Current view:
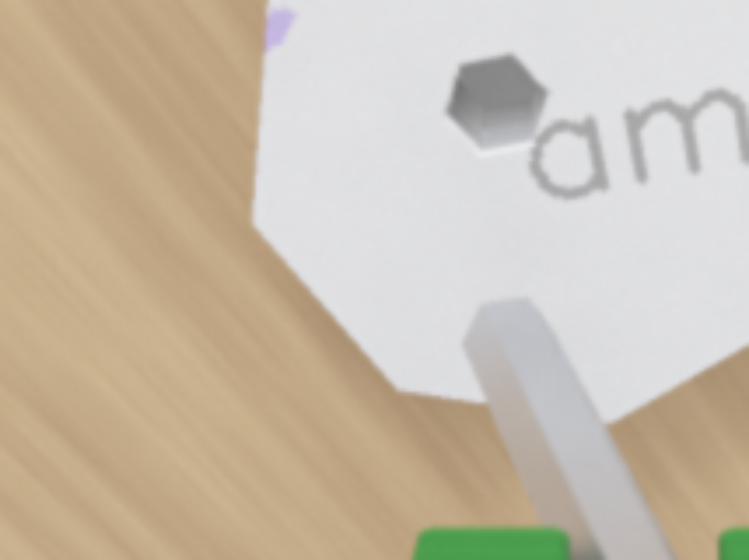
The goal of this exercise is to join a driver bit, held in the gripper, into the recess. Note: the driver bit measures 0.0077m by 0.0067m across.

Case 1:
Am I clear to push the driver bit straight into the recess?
No. Tilt the driver bit's tail end 14° left and 3° away from the camera, pivoting on its tip. Turn it 11° counterclockwise, as seen from its tail end. Move the driver bit 2 mm left and 16 mm towards the camera. Then slide it straight in.

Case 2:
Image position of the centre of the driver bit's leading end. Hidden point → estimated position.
(506, 334)

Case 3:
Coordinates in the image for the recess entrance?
(496, 105)

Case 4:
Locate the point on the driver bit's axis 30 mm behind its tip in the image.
(604, 534)

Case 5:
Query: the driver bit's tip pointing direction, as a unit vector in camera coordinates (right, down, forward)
[-0.27, -0.57, 0.78]

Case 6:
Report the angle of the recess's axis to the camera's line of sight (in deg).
22°

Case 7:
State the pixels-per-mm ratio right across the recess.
12.7

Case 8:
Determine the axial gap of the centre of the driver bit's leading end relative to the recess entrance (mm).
7 mm

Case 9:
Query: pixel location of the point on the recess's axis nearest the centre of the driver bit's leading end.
(494, 143)

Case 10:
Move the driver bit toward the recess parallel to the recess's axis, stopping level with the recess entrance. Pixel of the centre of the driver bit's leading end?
(507, 291)
